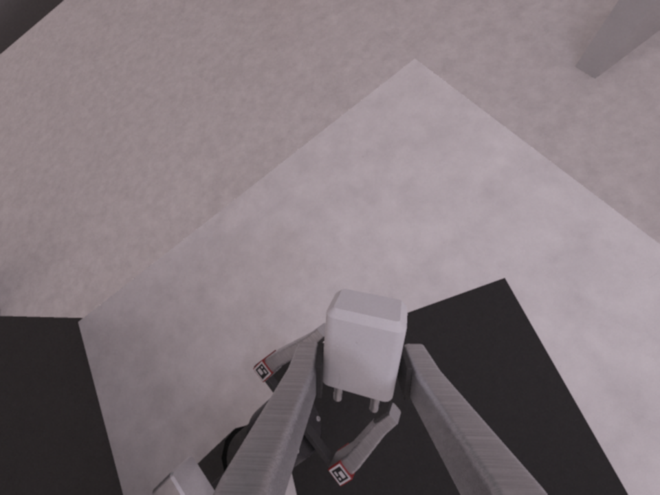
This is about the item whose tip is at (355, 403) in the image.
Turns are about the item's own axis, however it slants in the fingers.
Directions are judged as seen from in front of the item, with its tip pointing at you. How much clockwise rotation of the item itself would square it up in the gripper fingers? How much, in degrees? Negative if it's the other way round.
14.6

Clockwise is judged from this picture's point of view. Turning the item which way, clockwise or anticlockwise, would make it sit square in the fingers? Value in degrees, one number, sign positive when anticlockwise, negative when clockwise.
14.6
